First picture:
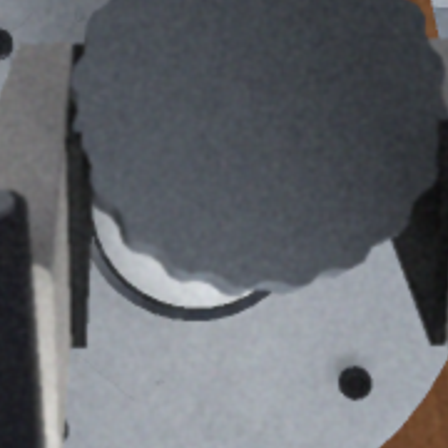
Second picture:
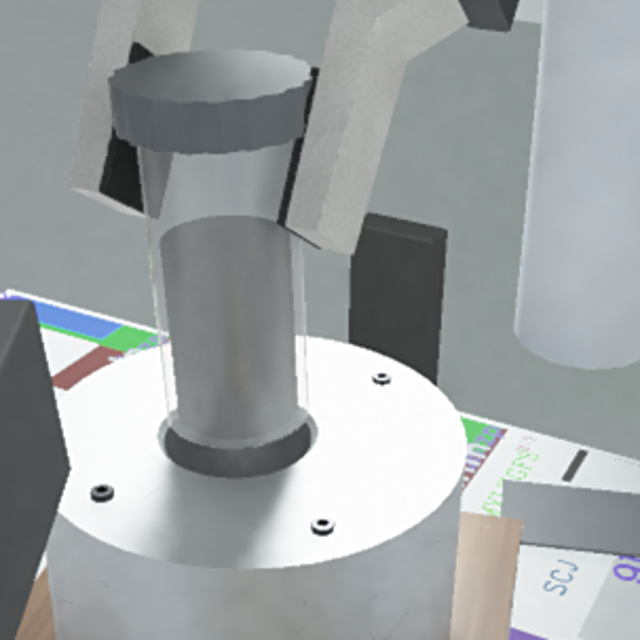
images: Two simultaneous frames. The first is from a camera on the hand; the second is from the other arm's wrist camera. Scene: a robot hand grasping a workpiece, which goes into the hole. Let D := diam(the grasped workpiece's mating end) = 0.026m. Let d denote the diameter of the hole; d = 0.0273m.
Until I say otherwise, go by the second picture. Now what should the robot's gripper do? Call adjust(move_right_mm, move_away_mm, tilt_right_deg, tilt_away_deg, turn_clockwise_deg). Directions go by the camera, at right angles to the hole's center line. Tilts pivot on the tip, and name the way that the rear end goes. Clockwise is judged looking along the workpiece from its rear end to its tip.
adjust(-0.2, -0.5, 3, -1, 0)
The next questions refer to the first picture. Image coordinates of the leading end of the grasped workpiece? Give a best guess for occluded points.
(195, 205)
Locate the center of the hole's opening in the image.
(193, 204)
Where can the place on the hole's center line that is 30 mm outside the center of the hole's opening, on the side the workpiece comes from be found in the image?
(204, 164)
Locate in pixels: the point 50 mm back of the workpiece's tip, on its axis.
(242, 128)
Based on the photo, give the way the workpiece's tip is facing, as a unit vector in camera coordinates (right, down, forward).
[-0.03, 0.21, 0.98]
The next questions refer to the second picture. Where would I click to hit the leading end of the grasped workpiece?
(239, 414)
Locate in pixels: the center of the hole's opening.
(238, 432)
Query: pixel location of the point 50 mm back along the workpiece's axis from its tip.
(218, 152)
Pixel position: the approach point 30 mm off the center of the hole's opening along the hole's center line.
(234, 285)
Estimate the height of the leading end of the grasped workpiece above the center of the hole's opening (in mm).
3 mm
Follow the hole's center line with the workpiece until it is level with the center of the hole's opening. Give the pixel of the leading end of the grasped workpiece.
(239, 430)
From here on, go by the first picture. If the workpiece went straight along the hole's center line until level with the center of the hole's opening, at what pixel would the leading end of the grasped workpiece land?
(194, 208)
